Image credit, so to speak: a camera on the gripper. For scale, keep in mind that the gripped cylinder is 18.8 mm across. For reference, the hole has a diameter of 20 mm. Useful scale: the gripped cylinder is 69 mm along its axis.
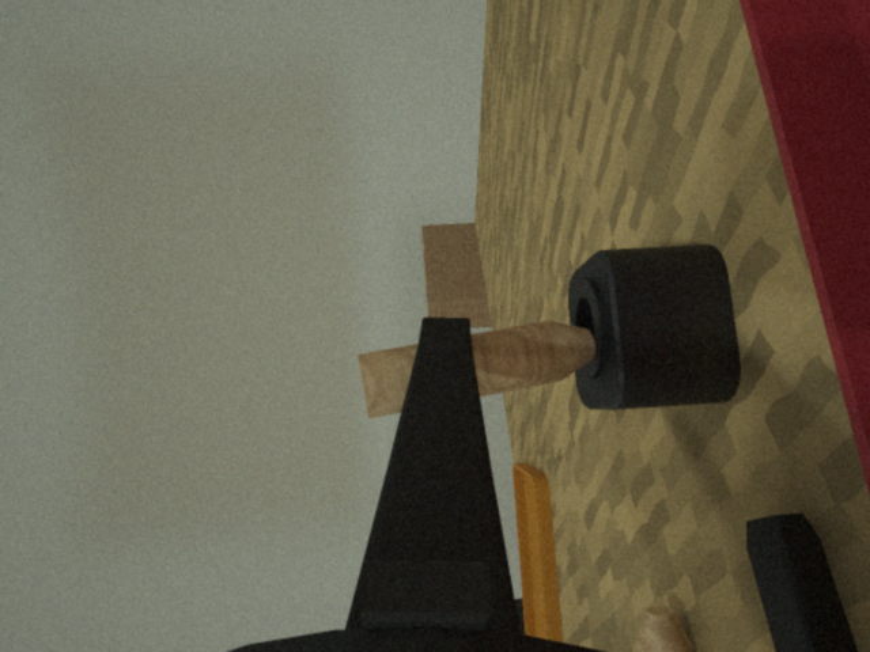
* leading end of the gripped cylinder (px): (588, 344)
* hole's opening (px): (584, 328)
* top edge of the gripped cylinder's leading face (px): (585, 328)
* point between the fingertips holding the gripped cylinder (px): (445, 362)
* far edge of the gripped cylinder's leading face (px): (582, 344)
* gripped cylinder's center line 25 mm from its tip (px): (510, 358)
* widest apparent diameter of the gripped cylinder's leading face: 31 px
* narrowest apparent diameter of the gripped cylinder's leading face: 12 px
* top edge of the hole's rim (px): (582, 297)
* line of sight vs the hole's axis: 74°
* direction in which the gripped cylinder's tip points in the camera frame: [0.97, -0.17, 0.15]
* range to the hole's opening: 18.7 cm
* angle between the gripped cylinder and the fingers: 77°

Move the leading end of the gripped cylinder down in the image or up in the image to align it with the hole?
up

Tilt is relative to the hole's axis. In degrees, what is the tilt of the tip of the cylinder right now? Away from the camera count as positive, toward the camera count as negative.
+6°

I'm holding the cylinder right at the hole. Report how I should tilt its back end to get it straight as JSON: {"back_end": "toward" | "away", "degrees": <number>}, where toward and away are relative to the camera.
{"back_end": "away", "degrees": 6}

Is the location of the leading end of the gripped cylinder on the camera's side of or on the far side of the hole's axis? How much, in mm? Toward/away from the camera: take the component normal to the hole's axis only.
6 mm to the camera's side

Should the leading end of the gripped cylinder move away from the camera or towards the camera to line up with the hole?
away

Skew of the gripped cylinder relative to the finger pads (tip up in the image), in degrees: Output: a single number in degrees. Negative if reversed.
5

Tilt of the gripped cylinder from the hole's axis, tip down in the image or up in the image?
up

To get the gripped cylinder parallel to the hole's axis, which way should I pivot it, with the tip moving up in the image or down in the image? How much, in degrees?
7° down
